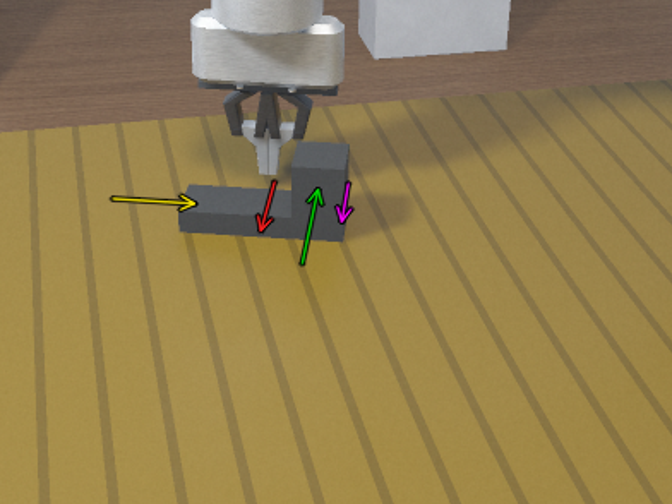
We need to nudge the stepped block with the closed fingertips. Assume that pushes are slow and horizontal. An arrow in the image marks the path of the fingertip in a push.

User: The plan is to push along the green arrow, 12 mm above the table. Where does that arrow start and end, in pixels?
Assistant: From (302, 263) to (317, 189)

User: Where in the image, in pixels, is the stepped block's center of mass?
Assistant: (288, 199)

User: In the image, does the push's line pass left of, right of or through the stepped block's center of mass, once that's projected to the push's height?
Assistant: Right of it

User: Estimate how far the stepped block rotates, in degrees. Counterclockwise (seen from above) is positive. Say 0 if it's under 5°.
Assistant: 39
